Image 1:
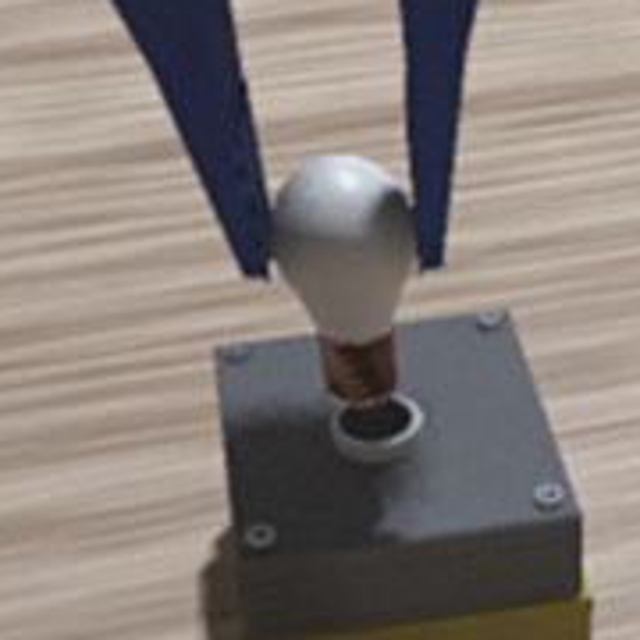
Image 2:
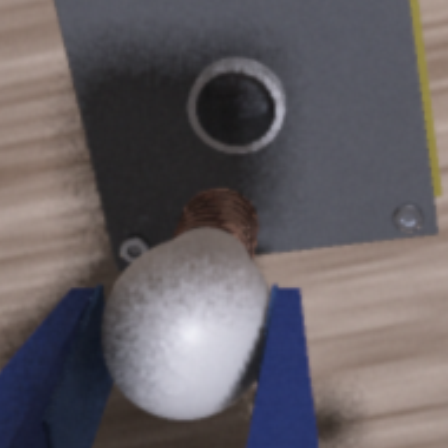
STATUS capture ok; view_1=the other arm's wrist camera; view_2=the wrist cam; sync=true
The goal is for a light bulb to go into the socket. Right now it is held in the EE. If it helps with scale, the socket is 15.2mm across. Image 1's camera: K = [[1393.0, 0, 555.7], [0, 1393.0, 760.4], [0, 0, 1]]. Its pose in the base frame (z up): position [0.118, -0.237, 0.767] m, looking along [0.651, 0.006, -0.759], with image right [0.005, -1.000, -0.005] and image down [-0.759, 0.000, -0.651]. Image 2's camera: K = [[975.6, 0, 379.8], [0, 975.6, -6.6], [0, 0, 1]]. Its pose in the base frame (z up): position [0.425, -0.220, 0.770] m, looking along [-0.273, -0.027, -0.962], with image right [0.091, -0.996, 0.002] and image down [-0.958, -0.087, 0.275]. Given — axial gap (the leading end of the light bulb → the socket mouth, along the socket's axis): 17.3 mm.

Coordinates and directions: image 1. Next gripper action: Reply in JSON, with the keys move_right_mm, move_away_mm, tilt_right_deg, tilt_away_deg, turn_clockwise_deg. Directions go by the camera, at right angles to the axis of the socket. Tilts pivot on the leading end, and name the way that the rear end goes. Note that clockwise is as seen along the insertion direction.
{"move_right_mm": 1.8, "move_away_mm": 13.7, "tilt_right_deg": 0, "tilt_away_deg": 1, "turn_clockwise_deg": 0}
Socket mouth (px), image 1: (375, 419)
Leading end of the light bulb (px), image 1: (362, 385)
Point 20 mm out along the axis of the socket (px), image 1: (365, 331)
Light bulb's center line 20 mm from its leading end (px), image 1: (350, 288)
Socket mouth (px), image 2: (235, 109)
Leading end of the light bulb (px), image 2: (220, 221)
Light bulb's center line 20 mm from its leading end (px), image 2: (201, 287)
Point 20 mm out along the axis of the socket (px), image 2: (219, 155)
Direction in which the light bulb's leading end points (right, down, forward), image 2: [-0.01, -0.29, 0.96]
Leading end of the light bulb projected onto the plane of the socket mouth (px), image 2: (234, 176)
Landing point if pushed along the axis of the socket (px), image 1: (372, 462)
